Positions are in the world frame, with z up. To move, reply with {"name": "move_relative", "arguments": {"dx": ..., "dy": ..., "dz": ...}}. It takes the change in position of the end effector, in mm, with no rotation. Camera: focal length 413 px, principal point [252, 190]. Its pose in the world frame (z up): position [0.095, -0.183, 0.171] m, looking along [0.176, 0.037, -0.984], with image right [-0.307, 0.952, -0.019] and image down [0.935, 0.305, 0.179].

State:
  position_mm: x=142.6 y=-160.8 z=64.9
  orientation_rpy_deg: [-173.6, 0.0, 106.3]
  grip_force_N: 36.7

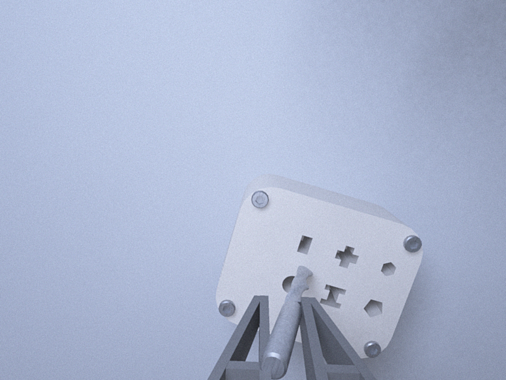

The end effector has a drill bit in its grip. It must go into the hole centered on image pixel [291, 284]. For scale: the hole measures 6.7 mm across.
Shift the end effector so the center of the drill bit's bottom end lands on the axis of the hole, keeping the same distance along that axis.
{"name": "move_relative", "arguments": {"dx": 6.7, "dy": -2.8, "dz": 0.0}}
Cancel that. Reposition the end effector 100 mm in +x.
{"name": "move_relative", "arguments": {"dx": 100.0, "dy": 0.0, "dz": 0.0}}
